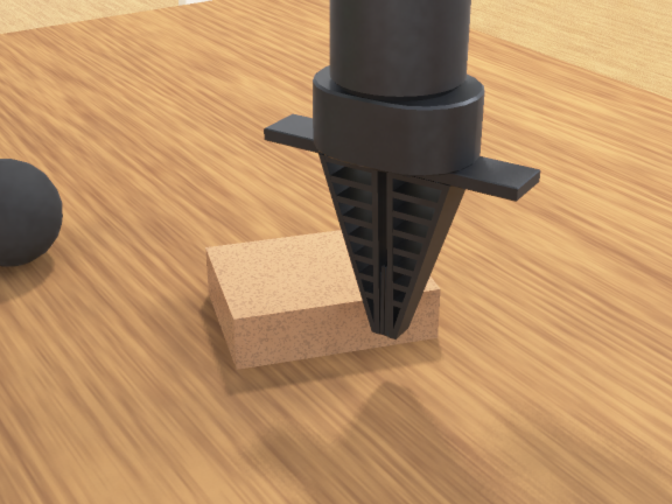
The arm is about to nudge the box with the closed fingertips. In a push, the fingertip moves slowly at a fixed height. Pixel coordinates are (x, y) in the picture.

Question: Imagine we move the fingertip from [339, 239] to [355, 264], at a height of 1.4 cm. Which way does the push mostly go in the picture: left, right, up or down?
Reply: down

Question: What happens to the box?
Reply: It slides, and turns clockwise by about 20° (seen from above).
